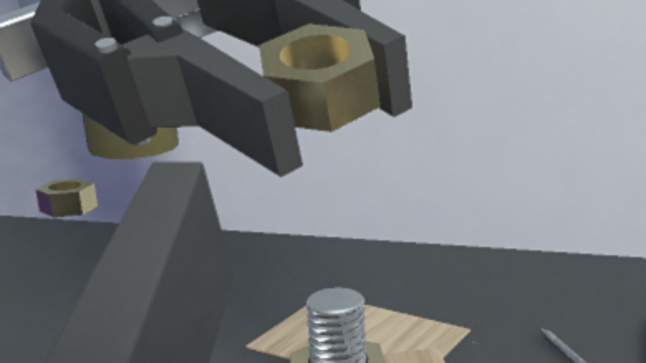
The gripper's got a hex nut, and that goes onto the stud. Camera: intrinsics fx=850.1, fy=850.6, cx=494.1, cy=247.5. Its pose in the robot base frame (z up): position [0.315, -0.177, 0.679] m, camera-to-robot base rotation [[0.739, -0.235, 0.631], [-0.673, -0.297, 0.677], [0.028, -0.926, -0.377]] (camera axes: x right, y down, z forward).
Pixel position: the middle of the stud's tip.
(335, 299)

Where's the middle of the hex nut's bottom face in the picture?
(324, 101)

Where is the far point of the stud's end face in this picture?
(334, 287)

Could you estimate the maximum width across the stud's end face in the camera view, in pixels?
54 px

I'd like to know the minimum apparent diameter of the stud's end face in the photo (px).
23 px

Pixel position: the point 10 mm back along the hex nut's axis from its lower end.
(318, 65)

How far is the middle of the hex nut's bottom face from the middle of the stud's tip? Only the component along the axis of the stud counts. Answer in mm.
54.4 mm

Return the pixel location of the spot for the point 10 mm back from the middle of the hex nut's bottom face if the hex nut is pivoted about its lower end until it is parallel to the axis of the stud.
(322, 60)

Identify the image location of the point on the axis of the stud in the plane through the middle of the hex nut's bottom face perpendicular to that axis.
(325, 101)

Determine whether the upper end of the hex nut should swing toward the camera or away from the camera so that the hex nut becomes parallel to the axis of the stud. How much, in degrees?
away, 19°

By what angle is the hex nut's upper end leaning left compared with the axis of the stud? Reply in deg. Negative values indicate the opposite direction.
+6

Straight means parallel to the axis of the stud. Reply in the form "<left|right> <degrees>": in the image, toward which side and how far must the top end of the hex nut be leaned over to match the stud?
right 6

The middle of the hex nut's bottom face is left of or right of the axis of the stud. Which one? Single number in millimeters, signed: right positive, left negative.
-0.4

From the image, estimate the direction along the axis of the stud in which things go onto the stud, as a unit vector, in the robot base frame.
[0.00, 0.00, -1.00]

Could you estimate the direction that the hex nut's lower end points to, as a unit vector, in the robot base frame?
[0.26, 0.21, -0.94]

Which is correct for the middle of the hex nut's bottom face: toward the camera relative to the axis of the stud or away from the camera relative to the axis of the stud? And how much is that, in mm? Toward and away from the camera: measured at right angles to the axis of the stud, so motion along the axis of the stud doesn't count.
away, 0.1 mm

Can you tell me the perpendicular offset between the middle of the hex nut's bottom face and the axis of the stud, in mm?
0.4 mm
